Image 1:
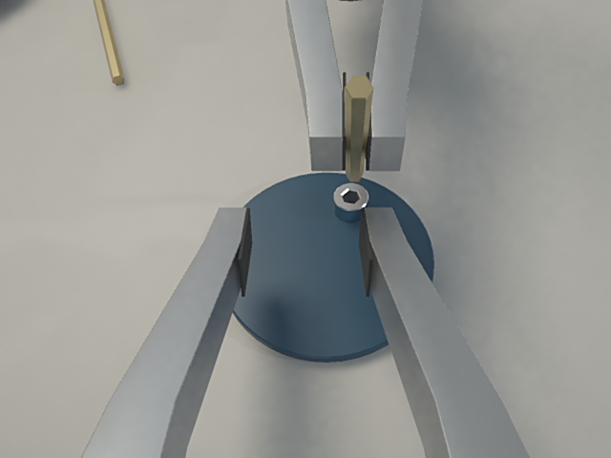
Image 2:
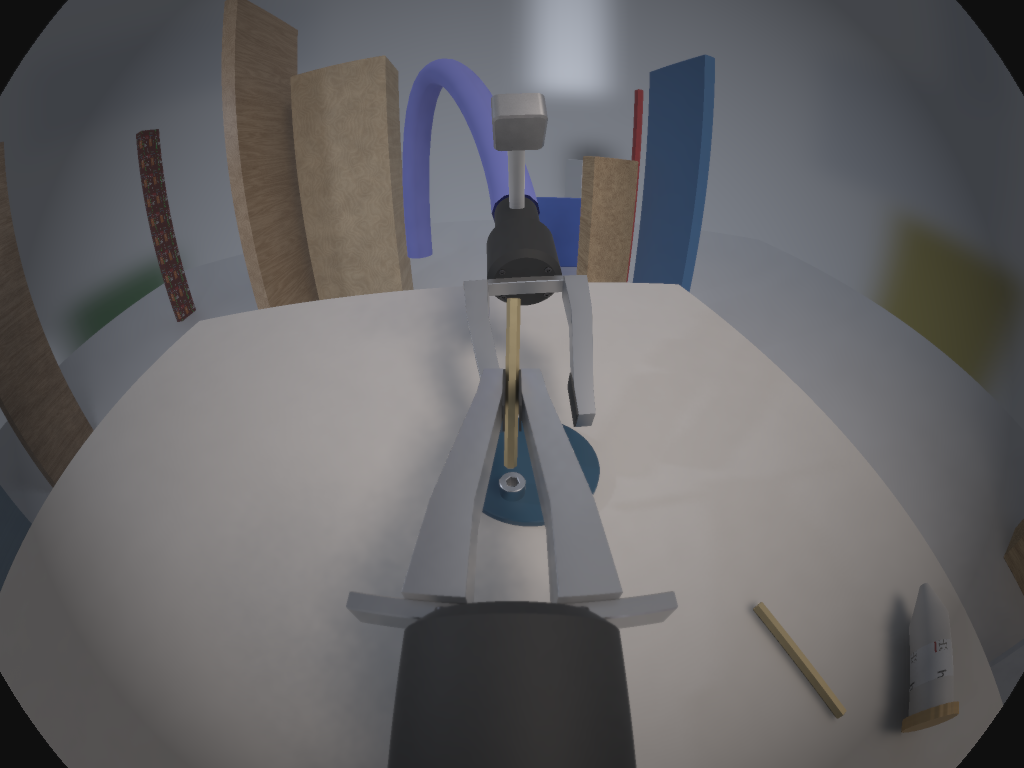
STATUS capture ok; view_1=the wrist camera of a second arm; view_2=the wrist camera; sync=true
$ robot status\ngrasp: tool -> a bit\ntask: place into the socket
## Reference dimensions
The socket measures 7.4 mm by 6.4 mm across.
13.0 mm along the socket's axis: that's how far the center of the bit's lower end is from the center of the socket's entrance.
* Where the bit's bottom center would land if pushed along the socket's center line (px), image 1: (353, 194)
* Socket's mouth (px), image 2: (512, 481)
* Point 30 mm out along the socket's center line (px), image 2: (512, 442)
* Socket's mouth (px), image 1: (351, 196)
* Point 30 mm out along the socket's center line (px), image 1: (353, 145)
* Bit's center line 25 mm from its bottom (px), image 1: (355, 157)
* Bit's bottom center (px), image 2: (510, 466)

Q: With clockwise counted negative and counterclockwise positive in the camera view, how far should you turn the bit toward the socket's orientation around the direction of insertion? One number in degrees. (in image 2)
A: -13°

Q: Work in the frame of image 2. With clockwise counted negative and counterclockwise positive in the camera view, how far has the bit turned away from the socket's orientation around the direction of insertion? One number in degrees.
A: +13°
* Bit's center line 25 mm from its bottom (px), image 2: (511, 419)
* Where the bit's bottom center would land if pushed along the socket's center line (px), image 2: (510, 482)
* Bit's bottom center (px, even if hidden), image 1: (354, 174)

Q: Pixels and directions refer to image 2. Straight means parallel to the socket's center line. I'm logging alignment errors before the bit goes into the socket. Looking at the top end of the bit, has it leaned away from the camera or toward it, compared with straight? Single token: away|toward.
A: away

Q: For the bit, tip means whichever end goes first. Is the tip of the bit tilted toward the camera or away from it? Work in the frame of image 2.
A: toward
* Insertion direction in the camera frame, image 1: [0.05, 0.55, 0.83]

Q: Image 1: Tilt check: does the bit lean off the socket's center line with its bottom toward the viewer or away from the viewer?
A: Away

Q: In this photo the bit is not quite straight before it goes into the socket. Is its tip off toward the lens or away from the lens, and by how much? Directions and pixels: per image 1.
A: Away from the lens, 26°
